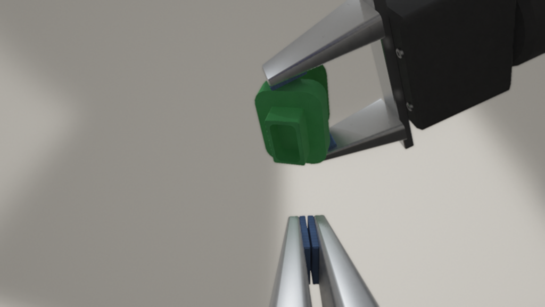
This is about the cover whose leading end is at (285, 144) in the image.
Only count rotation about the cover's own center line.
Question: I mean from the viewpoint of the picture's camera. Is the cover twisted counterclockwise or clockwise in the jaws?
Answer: clockwise
